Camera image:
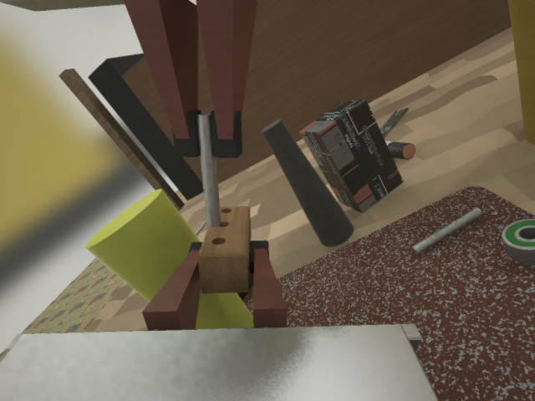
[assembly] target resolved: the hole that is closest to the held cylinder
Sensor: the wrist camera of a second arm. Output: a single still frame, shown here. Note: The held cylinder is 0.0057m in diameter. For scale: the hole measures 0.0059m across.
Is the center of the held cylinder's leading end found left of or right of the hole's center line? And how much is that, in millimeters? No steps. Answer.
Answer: Left, 1.4 mm

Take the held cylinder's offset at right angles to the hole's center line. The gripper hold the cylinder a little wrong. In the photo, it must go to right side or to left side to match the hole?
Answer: Right side

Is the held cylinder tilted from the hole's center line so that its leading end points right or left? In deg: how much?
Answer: 0°

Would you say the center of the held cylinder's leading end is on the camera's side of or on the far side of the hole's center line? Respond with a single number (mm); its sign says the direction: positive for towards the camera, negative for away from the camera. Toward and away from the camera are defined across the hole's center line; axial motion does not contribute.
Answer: 2.3

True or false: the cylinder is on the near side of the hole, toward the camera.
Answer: True
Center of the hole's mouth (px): (218, 241)
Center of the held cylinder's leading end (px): (213, 223)
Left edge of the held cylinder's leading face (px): (206, 224)
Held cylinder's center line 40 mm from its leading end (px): (205, 120)
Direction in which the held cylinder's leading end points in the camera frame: [0.01, 0.93, 0.37]
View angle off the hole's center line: 62°
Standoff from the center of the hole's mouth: 9.1 mm
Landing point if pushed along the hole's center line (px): (215, 244)
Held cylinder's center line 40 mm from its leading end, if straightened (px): (204, 120)
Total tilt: 0°
